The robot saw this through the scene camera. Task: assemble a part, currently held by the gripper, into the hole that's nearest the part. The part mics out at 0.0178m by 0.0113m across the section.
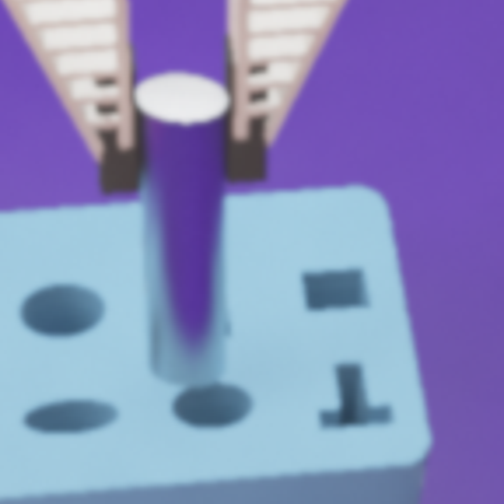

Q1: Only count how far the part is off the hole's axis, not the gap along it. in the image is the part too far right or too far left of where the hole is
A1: too far left
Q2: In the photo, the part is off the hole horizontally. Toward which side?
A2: The left side
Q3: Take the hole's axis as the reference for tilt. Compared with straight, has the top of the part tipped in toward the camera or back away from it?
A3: It has tipped 2 degrees back away from the camera.
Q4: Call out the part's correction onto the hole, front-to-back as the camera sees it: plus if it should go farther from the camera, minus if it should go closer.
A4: -3 mm
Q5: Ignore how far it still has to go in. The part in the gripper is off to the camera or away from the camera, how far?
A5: Away from the camera, 3 mm.
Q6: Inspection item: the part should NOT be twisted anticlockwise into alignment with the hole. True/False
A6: False
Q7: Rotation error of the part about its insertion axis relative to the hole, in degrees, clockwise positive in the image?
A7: +13
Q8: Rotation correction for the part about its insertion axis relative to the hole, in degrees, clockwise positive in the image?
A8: -13
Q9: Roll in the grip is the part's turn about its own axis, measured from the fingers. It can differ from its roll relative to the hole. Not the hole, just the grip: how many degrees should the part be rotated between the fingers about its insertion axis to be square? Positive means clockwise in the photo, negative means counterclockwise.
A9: -13°
